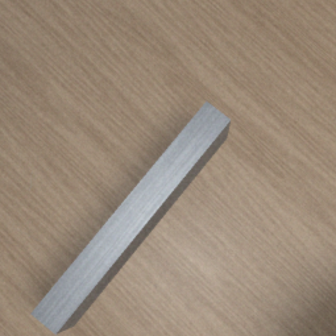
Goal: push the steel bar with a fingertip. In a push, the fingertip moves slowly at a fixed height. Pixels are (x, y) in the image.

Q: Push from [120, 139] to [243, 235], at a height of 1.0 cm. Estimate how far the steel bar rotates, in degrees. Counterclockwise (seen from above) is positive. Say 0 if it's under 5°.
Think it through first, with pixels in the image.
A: In the image, it goes mostly right.
The center of mass is at [137, 218].
The push's line passes above the center of mass.
Pushing right, above the center of mass, turns it clockwise.
Answer: -47
